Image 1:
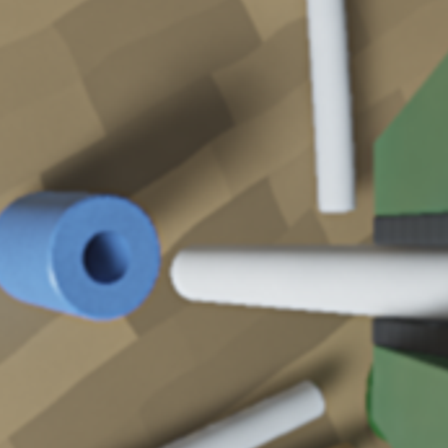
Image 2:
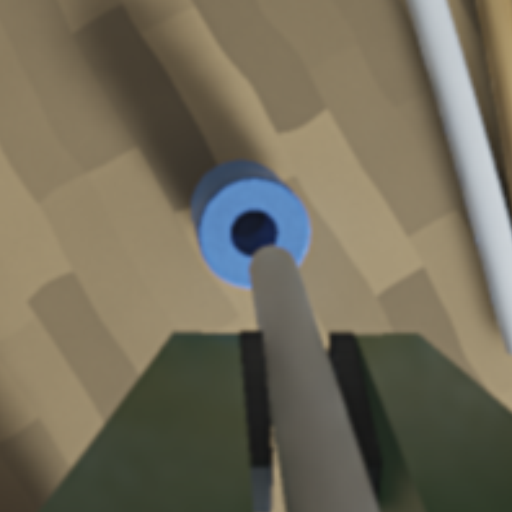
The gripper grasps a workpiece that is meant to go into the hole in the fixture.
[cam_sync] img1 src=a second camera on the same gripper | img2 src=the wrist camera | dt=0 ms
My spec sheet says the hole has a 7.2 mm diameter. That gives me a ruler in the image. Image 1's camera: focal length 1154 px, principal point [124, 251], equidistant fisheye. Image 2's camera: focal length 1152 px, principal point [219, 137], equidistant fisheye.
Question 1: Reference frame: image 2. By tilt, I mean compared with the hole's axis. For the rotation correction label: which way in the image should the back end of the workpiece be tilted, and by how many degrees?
Right, 3°

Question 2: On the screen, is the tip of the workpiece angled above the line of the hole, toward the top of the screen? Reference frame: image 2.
Yes

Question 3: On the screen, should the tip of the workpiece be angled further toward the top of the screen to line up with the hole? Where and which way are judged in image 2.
No
